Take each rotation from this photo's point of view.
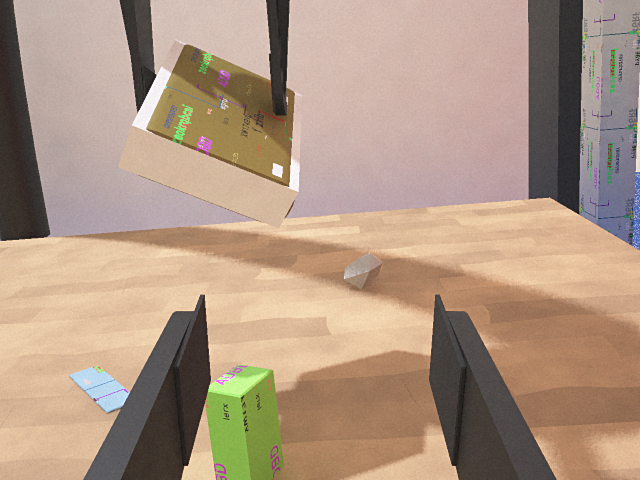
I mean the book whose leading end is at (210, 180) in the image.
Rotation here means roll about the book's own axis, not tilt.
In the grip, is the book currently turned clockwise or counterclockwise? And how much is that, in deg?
clockwise, 30°
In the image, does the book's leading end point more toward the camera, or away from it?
toward
